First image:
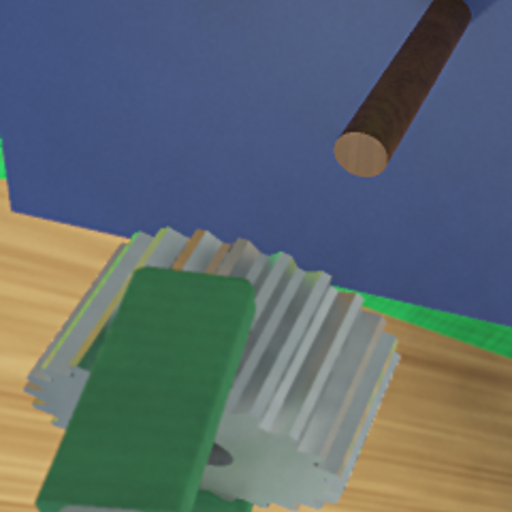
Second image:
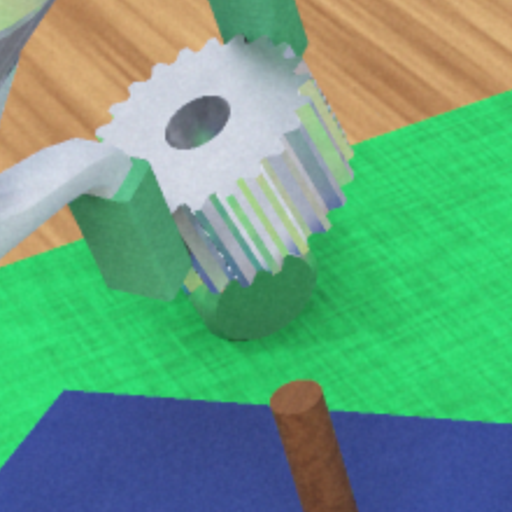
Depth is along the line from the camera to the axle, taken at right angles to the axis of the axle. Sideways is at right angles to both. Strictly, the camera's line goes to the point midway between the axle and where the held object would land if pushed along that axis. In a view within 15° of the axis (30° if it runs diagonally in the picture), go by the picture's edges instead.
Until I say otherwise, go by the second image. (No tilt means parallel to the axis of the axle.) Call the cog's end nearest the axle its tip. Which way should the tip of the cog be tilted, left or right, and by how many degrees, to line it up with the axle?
Left, 12 degrees

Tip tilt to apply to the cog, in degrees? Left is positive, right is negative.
+12°

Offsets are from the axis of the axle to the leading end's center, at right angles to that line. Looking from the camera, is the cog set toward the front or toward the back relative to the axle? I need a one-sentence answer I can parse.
It is set toward the back.

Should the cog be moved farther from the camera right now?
No

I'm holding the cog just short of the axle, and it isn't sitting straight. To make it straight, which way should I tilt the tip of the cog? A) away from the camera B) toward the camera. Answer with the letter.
B

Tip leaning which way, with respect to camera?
Away from the camera.

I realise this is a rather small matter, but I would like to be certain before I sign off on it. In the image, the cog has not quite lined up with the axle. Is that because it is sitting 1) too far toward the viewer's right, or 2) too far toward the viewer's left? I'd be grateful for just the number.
1
